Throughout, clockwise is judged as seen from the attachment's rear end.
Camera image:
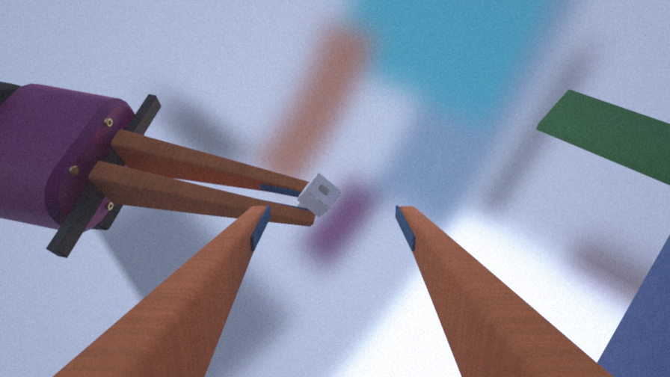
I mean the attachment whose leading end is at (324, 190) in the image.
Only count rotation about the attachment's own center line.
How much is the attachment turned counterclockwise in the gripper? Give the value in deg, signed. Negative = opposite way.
18
